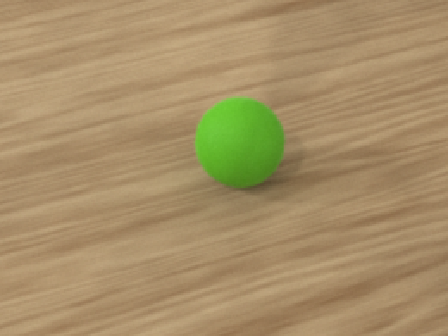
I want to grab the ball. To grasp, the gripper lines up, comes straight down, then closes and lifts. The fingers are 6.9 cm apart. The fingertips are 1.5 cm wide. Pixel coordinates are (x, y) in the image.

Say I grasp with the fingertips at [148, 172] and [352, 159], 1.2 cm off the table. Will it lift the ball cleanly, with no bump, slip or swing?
Yes
